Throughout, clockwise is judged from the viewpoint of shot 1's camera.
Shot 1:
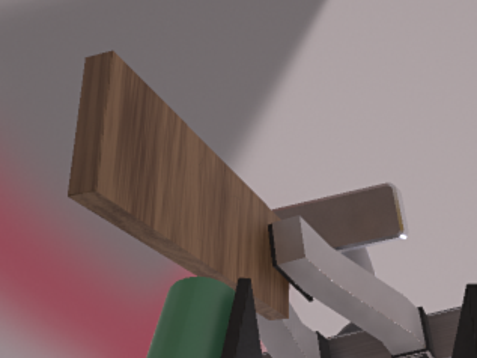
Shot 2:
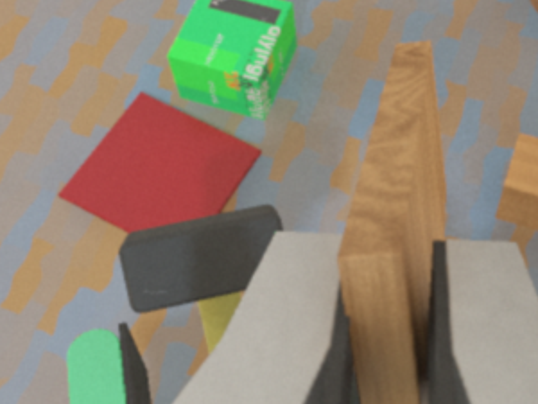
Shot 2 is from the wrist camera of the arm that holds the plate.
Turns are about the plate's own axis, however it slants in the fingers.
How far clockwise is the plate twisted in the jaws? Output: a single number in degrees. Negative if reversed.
9
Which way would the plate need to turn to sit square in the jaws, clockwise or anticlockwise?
Anticlockwise
